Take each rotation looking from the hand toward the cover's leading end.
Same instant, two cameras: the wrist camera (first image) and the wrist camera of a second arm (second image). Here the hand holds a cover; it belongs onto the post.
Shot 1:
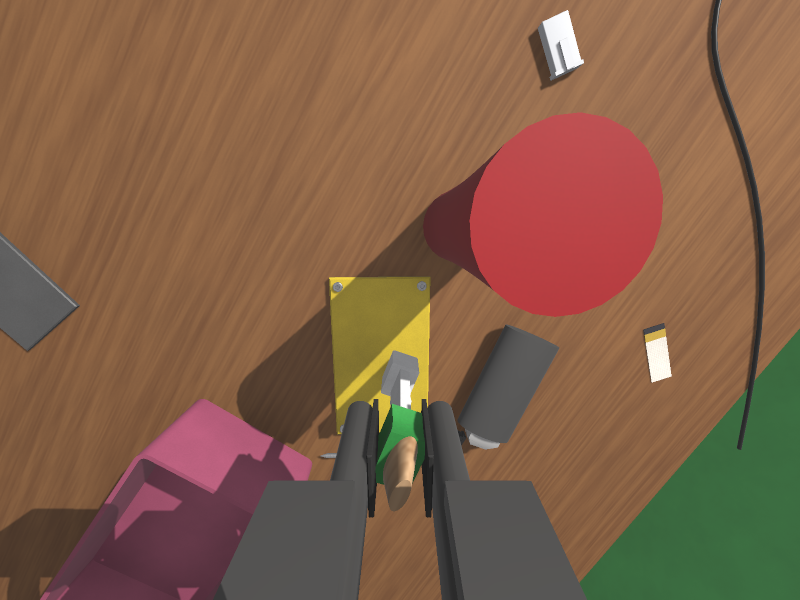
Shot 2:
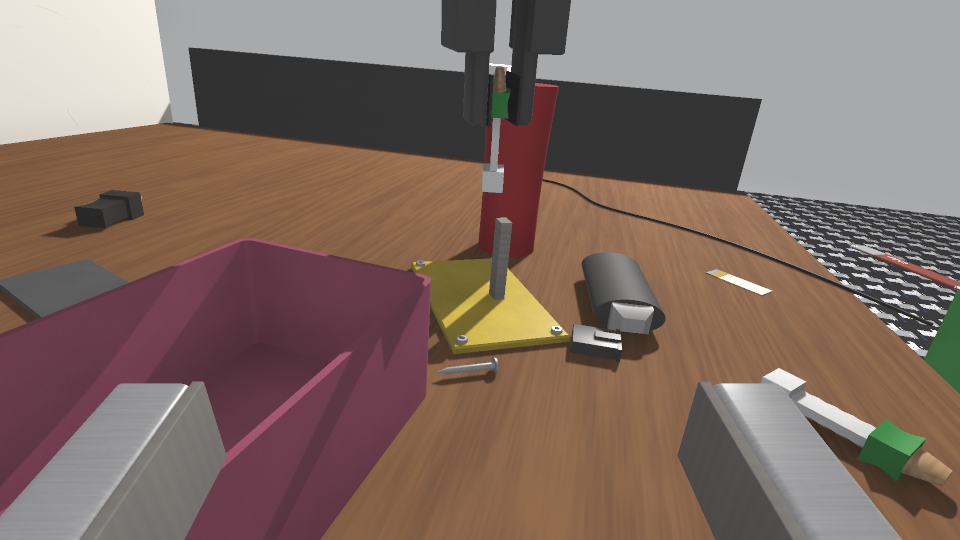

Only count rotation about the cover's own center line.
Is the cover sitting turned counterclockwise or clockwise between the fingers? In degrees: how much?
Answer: clockwise, 20°
